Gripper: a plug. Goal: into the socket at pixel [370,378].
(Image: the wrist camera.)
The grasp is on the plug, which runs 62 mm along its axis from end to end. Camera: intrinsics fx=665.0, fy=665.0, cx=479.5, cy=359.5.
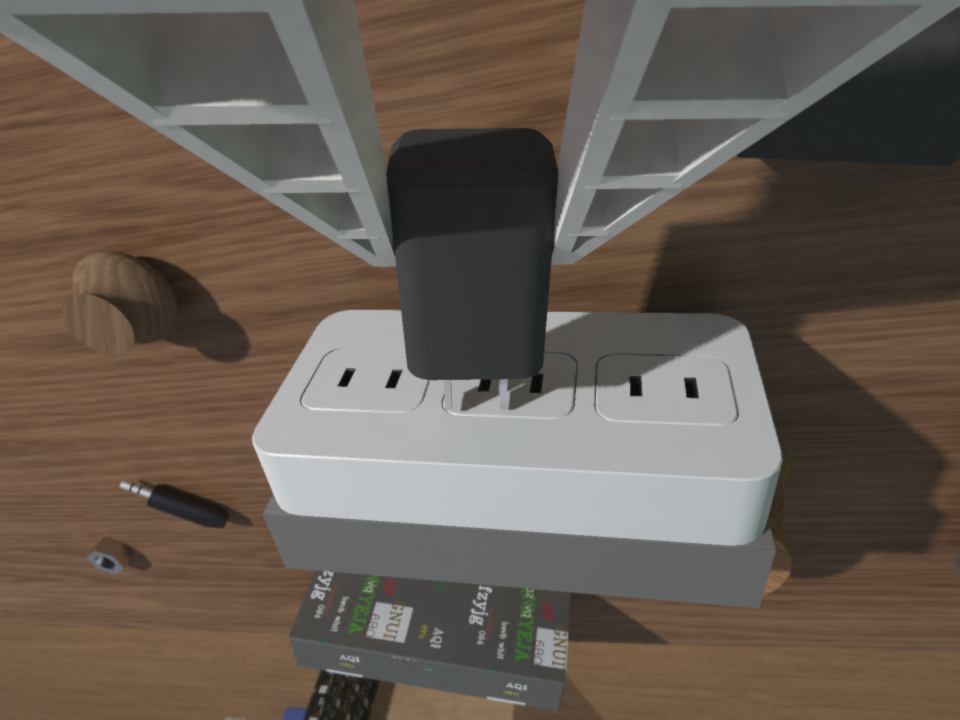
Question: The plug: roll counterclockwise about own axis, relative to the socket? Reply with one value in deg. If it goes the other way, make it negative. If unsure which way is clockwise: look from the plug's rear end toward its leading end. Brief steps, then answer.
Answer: Across its leading end, its midline runs from [445, 401] to [505, 400]
Matched to the socket, that would run from [446, 398] to [505, 404]
So it's rolled about 10° counterclockwise
=> 10
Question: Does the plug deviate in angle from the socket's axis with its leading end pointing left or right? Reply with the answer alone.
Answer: left
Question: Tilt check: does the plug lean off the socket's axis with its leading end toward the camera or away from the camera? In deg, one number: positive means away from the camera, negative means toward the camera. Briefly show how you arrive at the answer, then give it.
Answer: Leading end at [475, 401]
50 mm back along its center line: [473, 212]
If it were straight, that would be at [450, 202]
The difference has a component of 12.0 px toward the camera
At about 2.31 px/mm, that's 12.0 / 2.31 = 5.2 mm
Its rear end leans asin(5.2 / 50) = 6° that way, so its leading end points away from the camera
=> 6
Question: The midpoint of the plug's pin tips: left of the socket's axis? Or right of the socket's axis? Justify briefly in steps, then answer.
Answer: Leading end at [475, 401], socket at [370, 378]
Gap along the axis ≈ 1.9 mm
Pushed straight in, it lands at [476, 407]
Its miss has a component of 98.9 px right
Scale that way ≈ 4.07 px/mm
Offset = 98.9 / 4.07 = 24.3 mm
=> right
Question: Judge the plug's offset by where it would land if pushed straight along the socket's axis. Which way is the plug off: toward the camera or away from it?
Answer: Toward the camera, 19.1 mm.
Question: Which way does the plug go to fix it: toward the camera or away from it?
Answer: Away from the camera, 19.1 mm.
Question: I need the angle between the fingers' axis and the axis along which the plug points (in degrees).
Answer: 31°
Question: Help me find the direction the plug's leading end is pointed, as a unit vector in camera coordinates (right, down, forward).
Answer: [0.01, 0.74, 0.67]
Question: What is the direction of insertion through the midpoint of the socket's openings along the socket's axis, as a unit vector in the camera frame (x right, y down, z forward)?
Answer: [0.09, 0.79, 0.60]
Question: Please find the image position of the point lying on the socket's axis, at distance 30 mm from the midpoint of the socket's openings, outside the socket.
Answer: [345, 276]
